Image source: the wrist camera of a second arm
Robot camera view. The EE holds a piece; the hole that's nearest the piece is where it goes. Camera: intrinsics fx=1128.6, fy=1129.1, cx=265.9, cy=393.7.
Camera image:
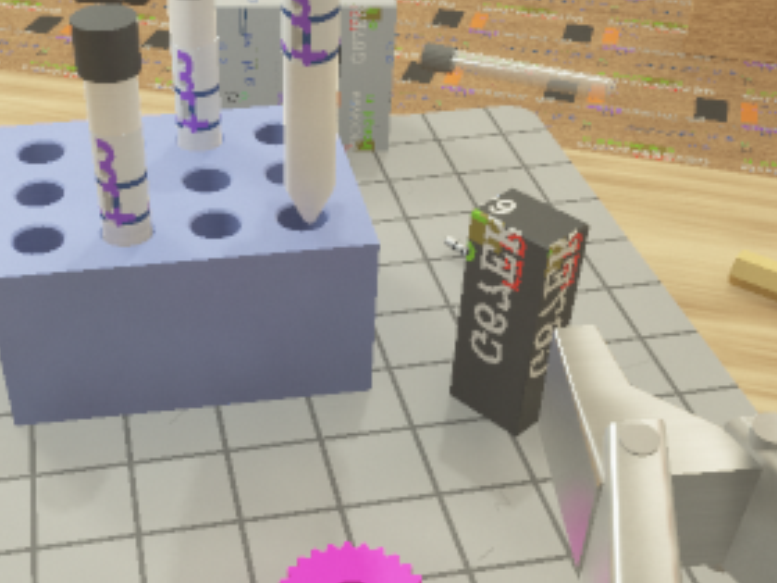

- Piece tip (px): (309, 218)
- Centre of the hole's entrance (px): (302, 215)
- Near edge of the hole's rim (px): (302, 229)
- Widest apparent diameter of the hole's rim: 50 px
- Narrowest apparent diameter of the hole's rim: 27 px
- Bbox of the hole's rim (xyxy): [277, 202, 327, 229]
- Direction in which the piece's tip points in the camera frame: [0.03, 0.63, 0.78]
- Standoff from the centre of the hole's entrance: 0.4 mm
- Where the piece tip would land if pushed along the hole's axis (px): (309, 220)
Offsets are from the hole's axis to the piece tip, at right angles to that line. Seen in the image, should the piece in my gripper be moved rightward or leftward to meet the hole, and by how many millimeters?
Leftward, 2.0 mm
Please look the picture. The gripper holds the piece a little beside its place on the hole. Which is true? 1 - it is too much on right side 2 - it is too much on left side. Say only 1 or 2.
1
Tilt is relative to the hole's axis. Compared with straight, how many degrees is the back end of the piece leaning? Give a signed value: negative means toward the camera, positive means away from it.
-10°
